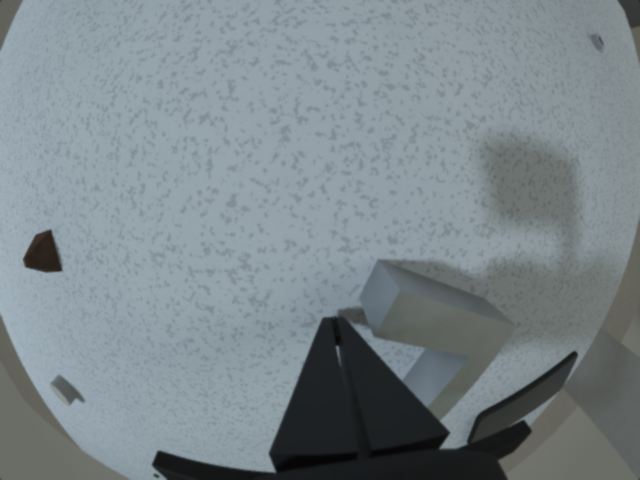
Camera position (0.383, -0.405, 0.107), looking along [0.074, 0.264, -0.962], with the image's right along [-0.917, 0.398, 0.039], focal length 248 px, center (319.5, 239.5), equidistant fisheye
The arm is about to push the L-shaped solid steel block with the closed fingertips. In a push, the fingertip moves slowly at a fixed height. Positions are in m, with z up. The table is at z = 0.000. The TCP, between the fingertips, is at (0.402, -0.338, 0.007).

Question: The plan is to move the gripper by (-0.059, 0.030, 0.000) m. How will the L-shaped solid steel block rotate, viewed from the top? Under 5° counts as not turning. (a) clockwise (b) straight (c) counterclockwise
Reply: a

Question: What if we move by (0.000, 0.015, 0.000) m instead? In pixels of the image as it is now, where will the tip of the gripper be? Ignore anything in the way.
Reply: (344, 342)
